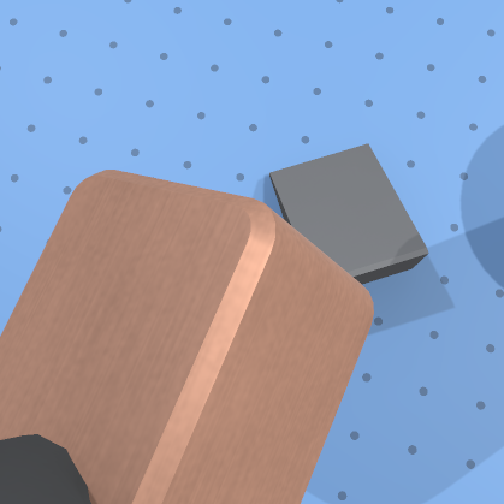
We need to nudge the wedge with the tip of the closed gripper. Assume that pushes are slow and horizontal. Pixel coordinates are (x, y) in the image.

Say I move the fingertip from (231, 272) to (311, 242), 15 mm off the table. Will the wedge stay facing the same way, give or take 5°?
Yes.
